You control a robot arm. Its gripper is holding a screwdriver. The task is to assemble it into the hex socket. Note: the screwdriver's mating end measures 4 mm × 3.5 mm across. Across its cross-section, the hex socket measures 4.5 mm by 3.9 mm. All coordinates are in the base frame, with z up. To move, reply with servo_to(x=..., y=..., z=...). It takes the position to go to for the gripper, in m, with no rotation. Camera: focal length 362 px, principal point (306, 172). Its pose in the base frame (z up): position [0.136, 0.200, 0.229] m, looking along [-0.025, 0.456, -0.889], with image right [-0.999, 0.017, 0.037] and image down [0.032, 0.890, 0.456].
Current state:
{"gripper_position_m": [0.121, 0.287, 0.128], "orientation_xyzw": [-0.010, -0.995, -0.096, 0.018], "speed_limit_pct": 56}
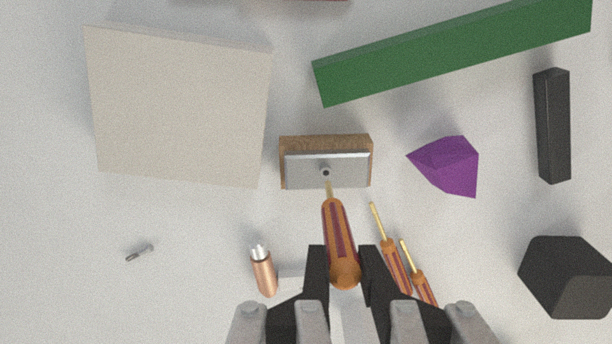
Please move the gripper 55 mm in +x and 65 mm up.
servo_to(x=0.176, y=0.287, z=0.193)
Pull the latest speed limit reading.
56%
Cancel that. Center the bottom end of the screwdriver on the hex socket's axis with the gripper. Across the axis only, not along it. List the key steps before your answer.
Now at [0.121, 0.287, 0.128]
Move by [0.000, -0.001, 0.000]
x: 0.121 + 0.000 = 0.121
y: 0.287 - 0.001 = 0.286
z: 0.128 + 0.000 = 0.128
=> servo_to(x=0.121, y=0.286, z=0.128)
